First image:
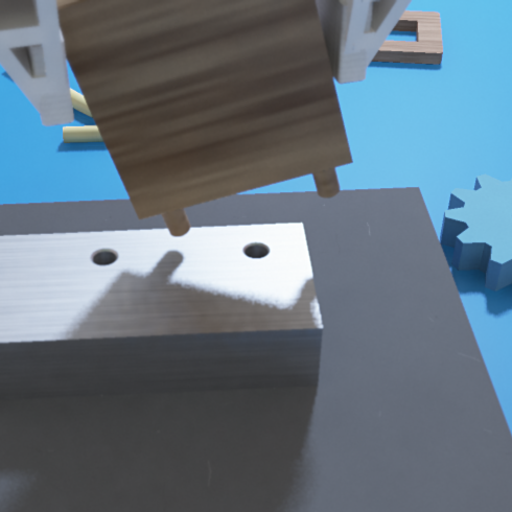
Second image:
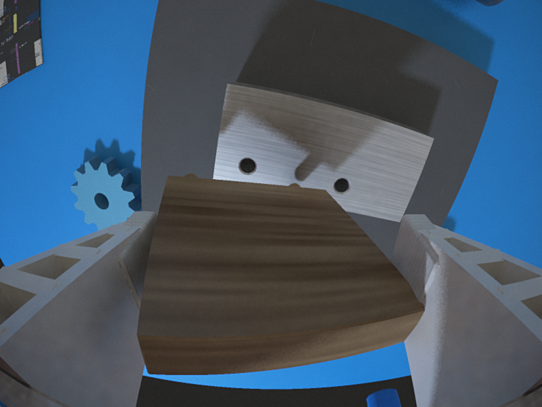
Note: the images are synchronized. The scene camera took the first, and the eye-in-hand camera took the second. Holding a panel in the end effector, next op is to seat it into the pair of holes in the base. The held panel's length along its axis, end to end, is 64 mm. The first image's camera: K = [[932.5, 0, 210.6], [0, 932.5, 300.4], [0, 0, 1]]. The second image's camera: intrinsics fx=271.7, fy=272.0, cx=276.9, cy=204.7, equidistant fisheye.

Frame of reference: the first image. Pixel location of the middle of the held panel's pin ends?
[254, 212]

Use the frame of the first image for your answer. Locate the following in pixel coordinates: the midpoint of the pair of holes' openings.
[180, 253]

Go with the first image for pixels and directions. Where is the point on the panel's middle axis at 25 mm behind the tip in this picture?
[225, 126]

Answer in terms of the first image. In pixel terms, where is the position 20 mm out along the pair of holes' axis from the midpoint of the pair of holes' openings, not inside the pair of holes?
[176, 184]

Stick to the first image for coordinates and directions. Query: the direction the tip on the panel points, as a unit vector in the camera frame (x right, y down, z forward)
[0.29, 0.69, 0.66]

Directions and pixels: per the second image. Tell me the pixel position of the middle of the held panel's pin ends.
[243, 184]

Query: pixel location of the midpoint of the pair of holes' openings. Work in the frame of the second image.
[296, 176]

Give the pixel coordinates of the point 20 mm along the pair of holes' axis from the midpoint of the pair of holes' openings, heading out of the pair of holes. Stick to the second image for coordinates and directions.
[299, 200]

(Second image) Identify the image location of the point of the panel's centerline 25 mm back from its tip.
[257, 223]

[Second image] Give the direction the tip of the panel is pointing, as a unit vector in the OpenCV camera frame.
[-0.26, -0.47, 0.84]

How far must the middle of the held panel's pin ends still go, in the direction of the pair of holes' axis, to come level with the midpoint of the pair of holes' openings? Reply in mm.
9 mm

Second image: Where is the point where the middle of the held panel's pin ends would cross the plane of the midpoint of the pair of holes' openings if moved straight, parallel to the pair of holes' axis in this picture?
[246, 175]

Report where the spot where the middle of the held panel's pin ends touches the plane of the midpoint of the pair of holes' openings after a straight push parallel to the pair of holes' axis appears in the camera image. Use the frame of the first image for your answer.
[253, 241]

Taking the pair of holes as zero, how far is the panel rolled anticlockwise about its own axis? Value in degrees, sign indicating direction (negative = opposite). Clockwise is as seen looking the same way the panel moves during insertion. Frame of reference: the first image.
0

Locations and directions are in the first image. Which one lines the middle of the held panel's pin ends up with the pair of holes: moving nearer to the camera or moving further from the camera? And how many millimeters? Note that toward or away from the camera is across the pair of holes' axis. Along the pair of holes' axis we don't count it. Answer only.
4 mm nearer

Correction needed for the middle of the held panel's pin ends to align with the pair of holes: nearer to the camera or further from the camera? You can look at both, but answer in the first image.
nearer

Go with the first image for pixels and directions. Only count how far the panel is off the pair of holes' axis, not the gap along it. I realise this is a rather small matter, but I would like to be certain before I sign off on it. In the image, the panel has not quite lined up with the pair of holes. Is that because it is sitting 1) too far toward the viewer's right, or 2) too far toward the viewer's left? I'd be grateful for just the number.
1

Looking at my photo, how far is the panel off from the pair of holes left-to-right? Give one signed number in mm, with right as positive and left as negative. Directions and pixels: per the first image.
+18 mm

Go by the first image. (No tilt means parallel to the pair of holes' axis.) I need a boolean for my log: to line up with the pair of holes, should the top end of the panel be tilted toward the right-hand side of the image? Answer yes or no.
yes

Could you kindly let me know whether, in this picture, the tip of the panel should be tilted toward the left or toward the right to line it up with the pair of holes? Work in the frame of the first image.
The tip should be tilted toward the left.

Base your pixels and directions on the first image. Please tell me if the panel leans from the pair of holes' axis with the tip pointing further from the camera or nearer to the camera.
further

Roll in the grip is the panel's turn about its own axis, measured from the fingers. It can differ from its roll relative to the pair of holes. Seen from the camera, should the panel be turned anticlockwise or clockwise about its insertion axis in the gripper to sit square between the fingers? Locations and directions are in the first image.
Anticlockwise

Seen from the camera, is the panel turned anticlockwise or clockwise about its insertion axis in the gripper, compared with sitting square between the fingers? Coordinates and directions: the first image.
Clockwise
